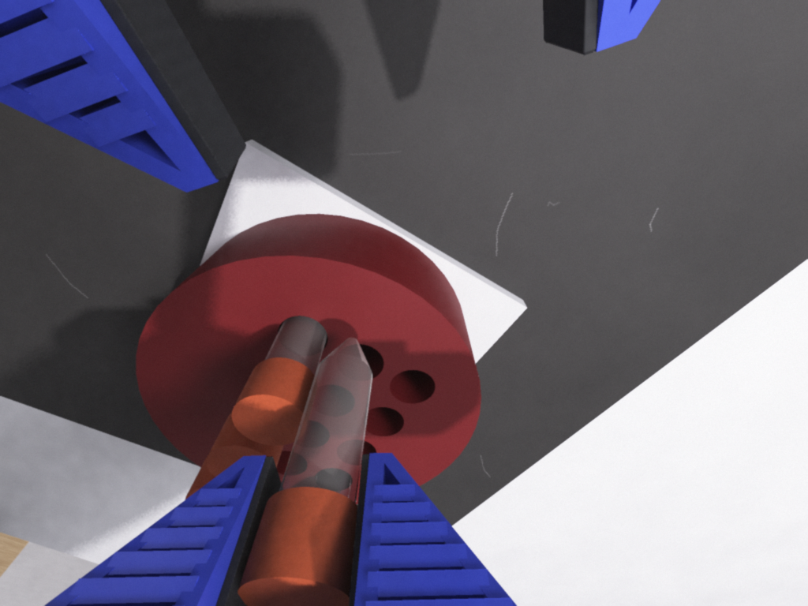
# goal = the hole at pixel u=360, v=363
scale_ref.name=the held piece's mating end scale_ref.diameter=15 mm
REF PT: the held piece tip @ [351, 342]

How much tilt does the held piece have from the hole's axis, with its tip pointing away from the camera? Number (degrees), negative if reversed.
-3.7

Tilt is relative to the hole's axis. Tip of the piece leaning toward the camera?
Yes

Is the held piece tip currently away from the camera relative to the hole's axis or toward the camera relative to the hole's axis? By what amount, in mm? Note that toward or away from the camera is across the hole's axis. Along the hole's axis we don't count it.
toward, 15.4 mm

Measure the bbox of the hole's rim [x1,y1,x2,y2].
[336, 344, 383, 380]

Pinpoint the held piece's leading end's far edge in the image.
[351, 346]

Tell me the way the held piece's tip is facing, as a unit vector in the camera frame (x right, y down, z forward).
[0.03, -0.57, 0.82]

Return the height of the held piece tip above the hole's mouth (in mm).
9.2 mm

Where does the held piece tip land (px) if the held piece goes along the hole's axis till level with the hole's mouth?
[355, 324]

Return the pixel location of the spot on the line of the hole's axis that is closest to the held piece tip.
[357, 381]
